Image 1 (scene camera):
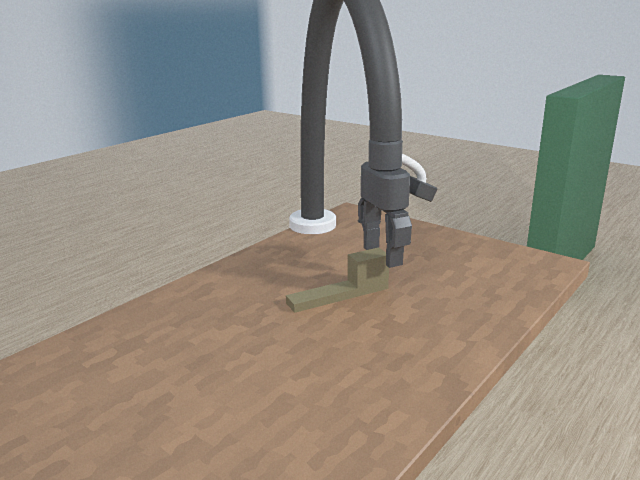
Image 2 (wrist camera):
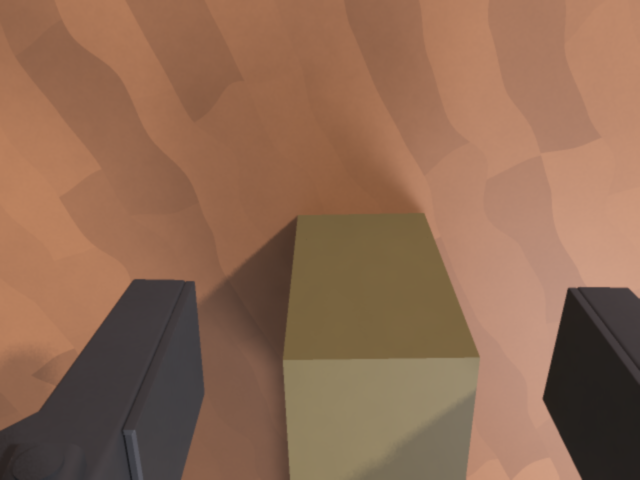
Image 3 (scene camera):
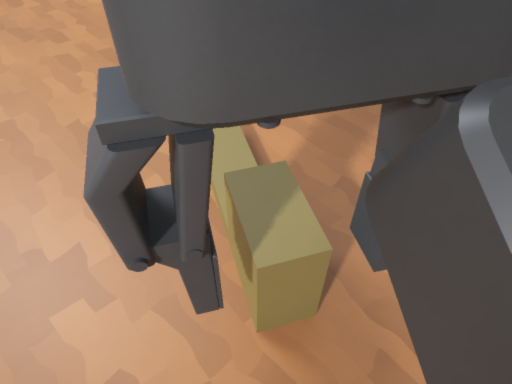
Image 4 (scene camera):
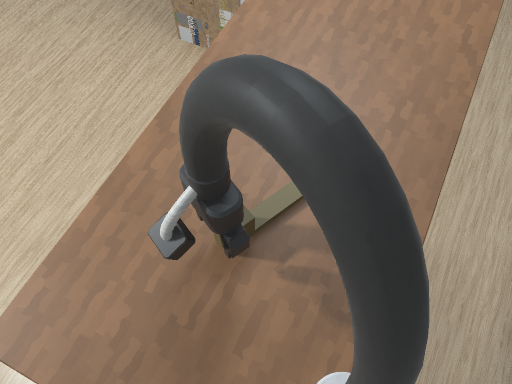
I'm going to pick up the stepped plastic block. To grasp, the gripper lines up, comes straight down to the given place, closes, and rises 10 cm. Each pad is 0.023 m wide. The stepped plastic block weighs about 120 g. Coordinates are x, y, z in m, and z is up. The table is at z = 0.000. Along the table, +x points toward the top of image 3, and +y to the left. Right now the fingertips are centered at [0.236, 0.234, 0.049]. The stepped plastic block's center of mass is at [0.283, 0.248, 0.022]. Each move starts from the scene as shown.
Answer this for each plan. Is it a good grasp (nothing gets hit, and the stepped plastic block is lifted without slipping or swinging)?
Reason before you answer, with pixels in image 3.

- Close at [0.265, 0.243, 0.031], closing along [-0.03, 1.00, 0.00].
Open fingertips: [204, 236] and [326, 233]
Their height above the table: 0.031 m
Way in: clear.
The fingers overlap it by 0.026 m from their tips.
Width at the pads: 0.037 m
Once gripped, the pads press on it head-on.
Weight: about 120 g
Center of mass: [256, 218], 0.019 m horizontally from the middle of where it's gripped
The pads can hold that.
Answer: Yes.

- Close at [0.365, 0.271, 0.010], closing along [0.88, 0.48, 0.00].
Open fingertips: [207, 118] and [243, 165]
Their height above the table: 0.010 m
Way in: a finger hits the stepped plastic block at [254, 158].
Answer: No.
